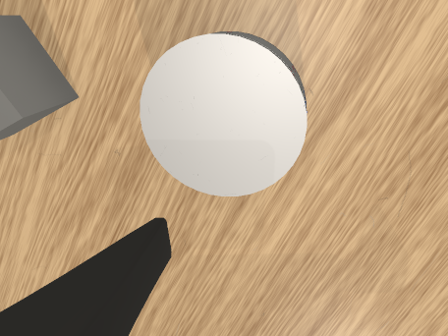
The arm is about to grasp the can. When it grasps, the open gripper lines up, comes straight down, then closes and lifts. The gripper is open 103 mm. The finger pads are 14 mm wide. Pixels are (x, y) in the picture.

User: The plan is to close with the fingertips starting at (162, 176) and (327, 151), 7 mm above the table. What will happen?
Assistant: It slips out as the fingers close.
